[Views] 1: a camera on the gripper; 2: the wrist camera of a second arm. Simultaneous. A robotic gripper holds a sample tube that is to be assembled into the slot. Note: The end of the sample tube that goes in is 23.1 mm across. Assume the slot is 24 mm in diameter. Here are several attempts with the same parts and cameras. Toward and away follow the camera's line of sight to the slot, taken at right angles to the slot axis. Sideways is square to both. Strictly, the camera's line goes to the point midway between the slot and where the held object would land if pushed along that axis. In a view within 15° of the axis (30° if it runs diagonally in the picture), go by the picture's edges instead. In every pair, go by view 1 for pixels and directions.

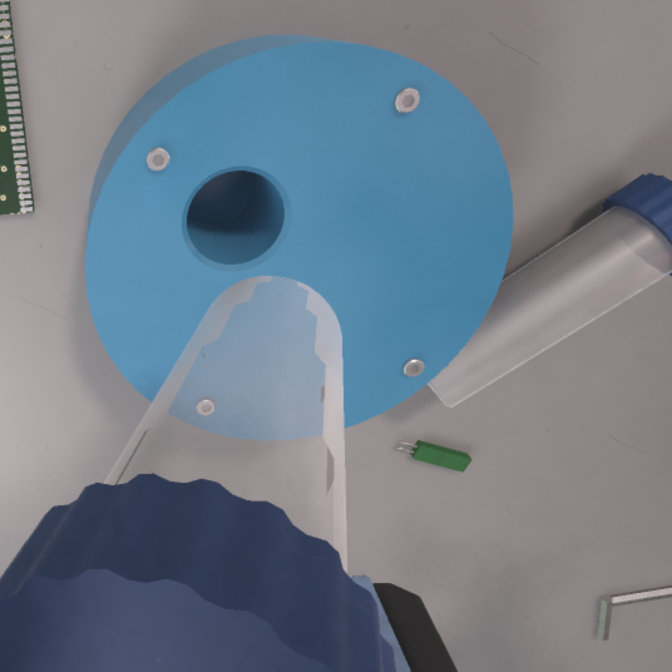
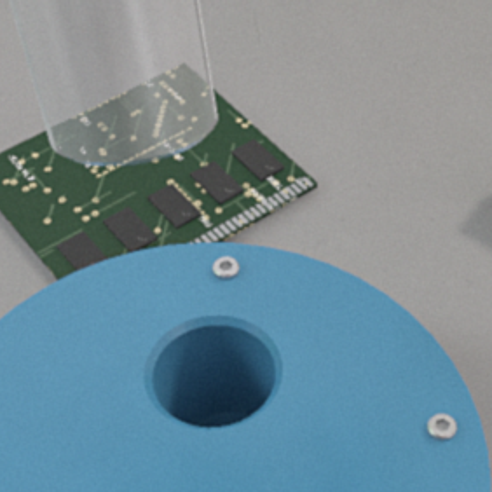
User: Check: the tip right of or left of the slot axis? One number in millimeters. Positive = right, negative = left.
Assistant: -5.5

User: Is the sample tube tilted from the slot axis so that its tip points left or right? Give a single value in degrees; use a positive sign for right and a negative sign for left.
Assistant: 12

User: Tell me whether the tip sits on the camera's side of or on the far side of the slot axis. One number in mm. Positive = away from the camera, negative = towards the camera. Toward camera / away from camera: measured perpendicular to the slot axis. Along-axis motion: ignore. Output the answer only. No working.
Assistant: 0.6

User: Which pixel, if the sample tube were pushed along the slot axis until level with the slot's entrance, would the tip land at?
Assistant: (217, 234)

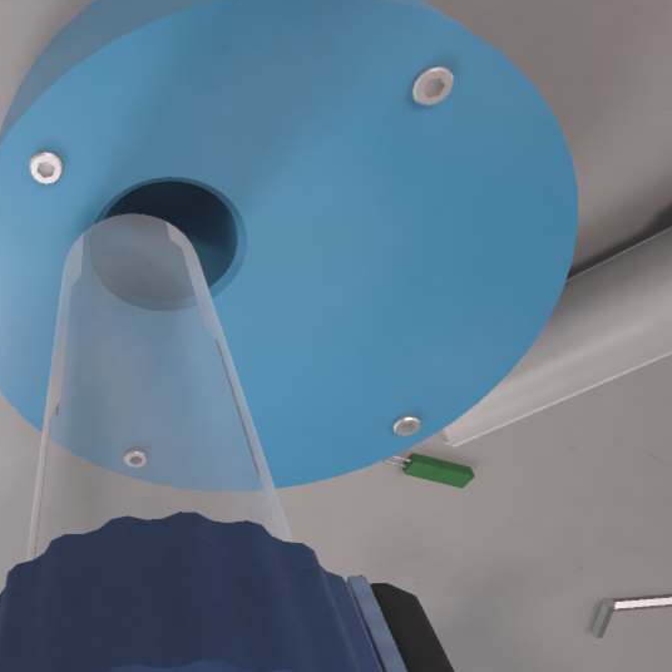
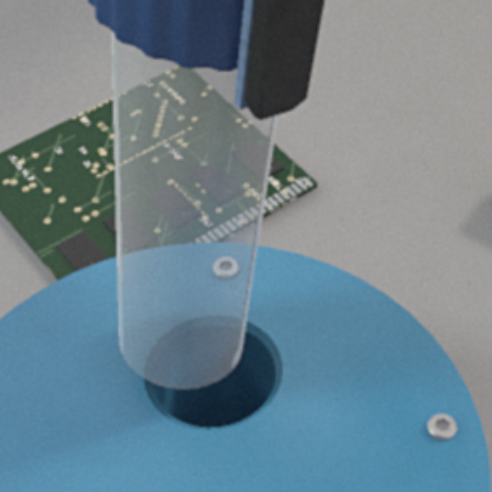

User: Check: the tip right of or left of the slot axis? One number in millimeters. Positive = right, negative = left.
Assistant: -6.3

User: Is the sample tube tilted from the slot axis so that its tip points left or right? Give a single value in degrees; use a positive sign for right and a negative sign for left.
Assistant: -3

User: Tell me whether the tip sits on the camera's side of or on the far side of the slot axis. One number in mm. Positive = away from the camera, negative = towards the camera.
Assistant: 2.5

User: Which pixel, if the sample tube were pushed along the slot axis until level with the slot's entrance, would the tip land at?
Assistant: (131, 263)

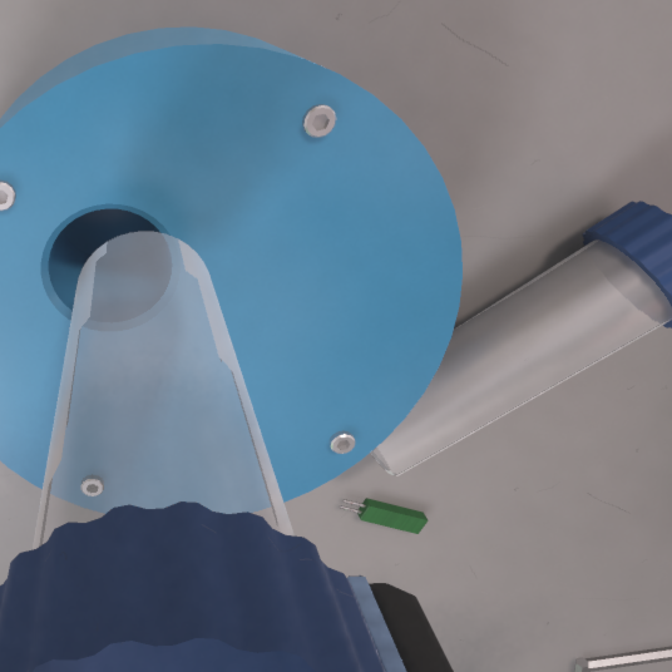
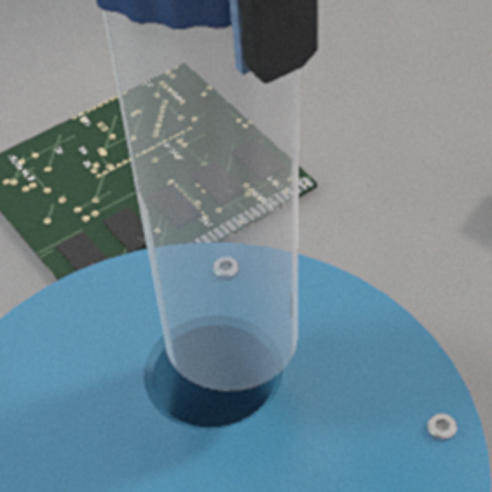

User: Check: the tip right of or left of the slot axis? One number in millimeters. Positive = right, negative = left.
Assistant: 5.7

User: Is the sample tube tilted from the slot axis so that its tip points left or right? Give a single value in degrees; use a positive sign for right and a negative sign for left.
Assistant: 1

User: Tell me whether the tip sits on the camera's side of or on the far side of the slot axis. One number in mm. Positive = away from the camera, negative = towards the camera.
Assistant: -1.6

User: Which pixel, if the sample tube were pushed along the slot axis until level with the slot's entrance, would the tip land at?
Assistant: (139, 261)

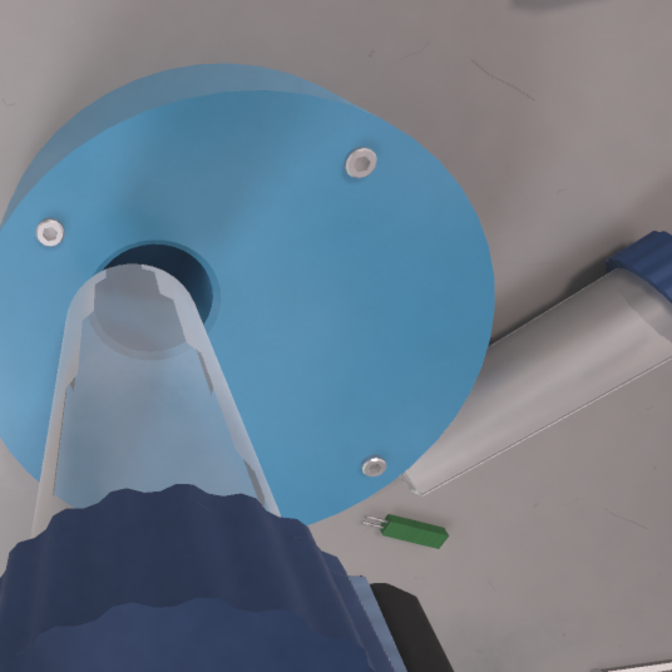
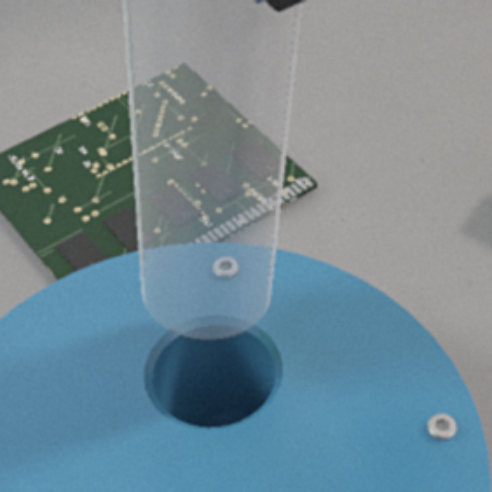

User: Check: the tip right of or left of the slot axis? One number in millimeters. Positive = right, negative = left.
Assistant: -4.5

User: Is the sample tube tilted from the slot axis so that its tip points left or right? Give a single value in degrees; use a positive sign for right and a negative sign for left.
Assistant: -1

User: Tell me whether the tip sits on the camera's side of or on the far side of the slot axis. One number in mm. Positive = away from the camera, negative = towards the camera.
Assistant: -4.1

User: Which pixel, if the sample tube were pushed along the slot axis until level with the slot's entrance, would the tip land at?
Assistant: (128, 287)
